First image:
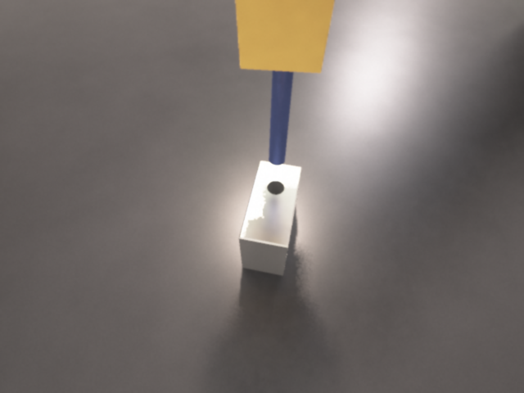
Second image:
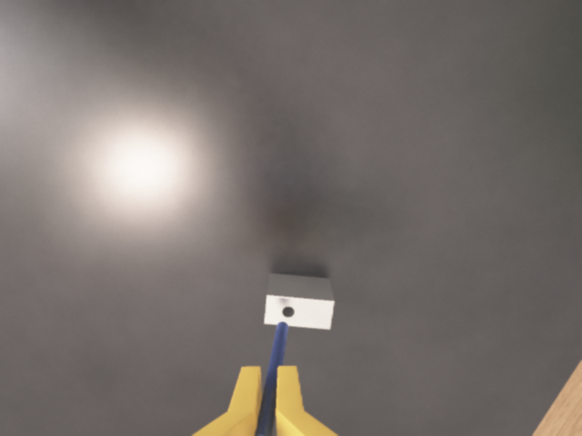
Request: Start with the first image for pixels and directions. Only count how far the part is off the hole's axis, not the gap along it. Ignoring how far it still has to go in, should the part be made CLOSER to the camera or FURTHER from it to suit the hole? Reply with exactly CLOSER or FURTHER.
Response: CLOSER
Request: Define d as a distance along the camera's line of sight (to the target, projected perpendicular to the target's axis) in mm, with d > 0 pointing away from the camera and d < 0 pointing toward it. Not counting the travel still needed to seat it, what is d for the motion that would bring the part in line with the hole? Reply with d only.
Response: -2.9
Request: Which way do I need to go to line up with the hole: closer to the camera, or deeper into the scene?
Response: Closer to the camera.
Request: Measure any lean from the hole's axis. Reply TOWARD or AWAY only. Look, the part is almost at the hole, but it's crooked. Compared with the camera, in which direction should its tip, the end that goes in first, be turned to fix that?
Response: AWAY
